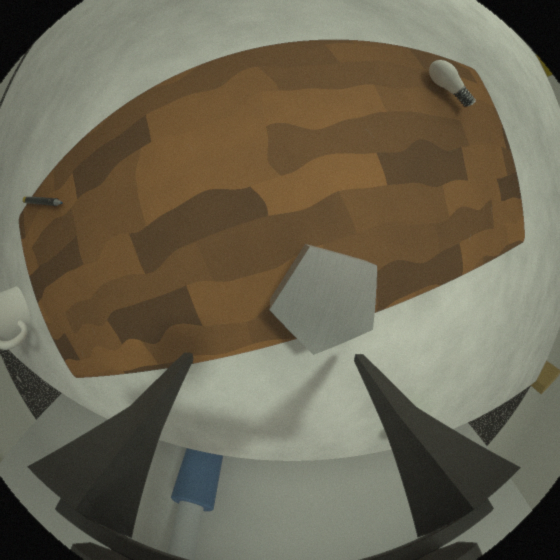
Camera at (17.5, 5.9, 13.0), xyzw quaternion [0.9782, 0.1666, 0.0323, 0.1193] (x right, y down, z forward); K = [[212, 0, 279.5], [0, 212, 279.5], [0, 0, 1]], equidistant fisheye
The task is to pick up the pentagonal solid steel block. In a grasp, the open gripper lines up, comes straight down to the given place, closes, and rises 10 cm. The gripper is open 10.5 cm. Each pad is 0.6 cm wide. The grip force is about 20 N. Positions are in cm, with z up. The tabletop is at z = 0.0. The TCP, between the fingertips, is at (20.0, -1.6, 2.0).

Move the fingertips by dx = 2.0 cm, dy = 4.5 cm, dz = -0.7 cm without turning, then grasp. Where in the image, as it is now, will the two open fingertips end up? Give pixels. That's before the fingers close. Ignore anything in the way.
(240, 302) and (401, 301)

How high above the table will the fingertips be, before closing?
1.3 cm

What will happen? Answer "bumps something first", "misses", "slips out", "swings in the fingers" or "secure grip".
secure grip

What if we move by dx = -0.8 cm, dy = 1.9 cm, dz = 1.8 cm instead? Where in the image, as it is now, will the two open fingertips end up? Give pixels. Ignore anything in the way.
(173, 341) and (368, 343)

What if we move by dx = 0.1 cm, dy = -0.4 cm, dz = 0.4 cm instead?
(192, 364) and (355, 365)
